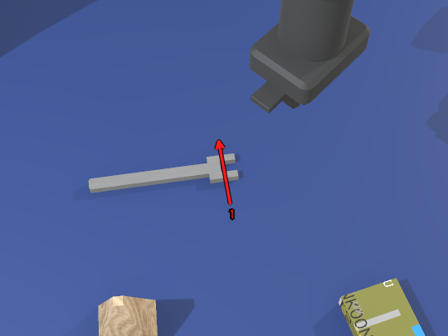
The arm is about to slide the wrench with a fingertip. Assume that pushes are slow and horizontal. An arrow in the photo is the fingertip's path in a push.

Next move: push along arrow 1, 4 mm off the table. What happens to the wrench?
It slides, and turns counterclockwise by about 35° (seen from above).
